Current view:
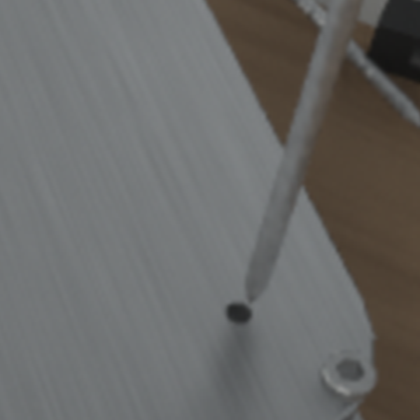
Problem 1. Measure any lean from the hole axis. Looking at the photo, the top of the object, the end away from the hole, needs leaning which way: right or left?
left
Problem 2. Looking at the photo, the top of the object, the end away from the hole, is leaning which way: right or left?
right
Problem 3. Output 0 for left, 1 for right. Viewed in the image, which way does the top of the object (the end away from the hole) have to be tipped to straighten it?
0
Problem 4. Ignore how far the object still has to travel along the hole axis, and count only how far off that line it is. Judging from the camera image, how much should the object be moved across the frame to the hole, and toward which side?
0.8 mm toward the left
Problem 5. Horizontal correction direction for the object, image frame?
left
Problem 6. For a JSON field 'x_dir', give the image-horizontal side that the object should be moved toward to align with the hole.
left
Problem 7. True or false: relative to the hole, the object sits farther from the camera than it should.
True
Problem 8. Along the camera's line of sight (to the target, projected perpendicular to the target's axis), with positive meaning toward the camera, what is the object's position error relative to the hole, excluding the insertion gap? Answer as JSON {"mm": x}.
{"mm": -0.8}
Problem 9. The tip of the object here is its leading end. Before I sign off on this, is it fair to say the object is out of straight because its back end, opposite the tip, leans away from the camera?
No
